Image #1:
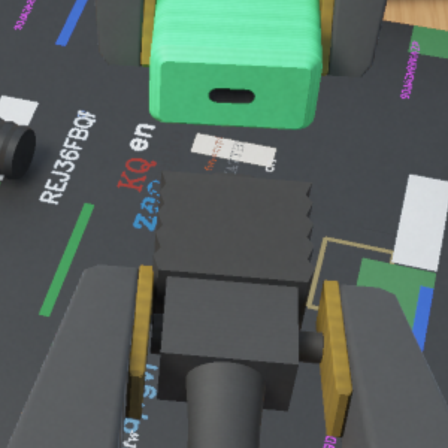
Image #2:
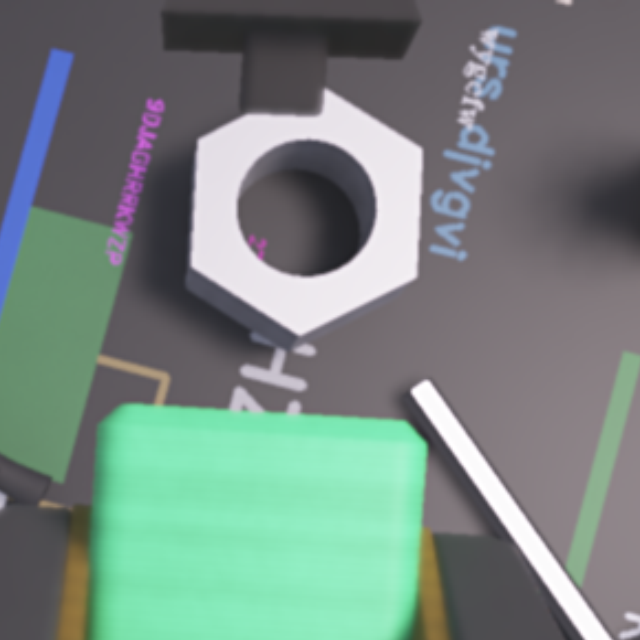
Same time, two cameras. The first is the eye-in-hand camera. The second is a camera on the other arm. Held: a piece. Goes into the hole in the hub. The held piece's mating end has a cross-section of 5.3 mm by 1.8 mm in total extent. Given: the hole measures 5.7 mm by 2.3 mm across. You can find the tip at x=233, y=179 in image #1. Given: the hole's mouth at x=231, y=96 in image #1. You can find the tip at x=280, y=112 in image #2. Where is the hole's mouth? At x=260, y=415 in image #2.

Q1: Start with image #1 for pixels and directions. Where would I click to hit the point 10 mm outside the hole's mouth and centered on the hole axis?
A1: x=229, y=151

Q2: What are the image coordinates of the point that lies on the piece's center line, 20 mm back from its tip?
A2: x=227, y=319

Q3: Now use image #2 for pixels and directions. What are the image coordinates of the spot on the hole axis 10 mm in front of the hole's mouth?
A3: x=271, y=262

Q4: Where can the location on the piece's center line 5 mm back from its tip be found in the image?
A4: x=286, y=32

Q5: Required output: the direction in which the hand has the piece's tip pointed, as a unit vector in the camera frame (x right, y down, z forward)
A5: [-0.07, 1.00, 0.04]

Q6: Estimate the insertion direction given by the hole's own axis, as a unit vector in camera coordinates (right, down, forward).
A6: [-0.06, 1.00, 0.03]

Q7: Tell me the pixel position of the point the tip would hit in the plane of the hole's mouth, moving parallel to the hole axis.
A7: x=259, y=413

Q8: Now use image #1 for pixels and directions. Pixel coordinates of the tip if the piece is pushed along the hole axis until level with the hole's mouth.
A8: x=236, y=70

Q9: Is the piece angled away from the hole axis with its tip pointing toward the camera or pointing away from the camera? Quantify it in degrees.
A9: 1° away

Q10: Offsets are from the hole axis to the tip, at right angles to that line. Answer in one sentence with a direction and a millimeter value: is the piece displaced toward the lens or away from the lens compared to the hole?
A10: It is displaced 3.9 mm toward the lens.
